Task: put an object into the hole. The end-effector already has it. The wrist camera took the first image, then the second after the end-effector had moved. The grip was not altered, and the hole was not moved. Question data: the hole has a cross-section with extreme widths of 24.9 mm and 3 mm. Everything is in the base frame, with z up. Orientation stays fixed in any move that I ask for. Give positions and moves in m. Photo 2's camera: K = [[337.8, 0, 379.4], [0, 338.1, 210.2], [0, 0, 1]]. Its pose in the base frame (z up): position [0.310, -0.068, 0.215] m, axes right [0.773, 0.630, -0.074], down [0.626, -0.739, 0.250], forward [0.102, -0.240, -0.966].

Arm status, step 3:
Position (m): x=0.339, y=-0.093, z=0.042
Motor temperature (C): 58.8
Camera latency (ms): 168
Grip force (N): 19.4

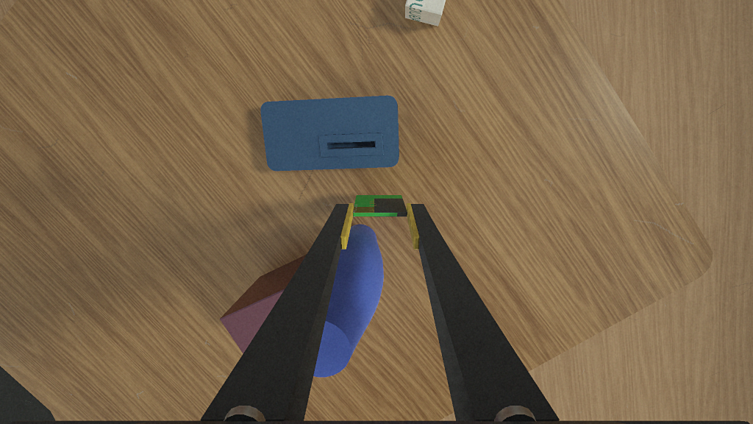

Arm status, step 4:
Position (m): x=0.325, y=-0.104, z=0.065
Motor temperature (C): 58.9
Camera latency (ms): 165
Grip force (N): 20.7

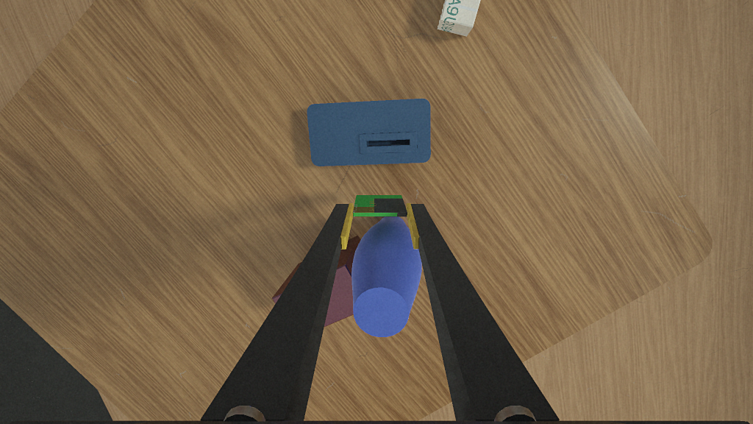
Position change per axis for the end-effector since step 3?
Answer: x=-0.014, y=-0.011, z=0.023

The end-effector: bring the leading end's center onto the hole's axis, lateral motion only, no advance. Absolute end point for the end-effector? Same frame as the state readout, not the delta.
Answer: x=0.311, y=-0.081, z=0.065

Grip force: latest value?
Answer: 20.7 N
